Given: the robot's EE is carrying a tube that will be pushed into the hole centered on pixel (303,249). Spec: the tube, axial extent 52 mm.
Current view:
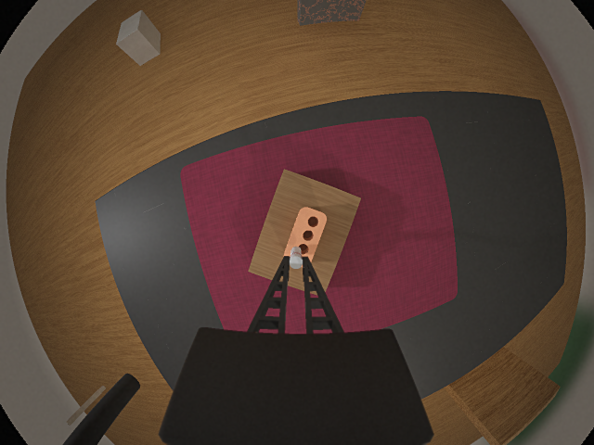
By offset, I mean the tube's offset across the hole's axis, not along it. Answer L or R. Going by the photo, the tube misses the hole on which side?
L
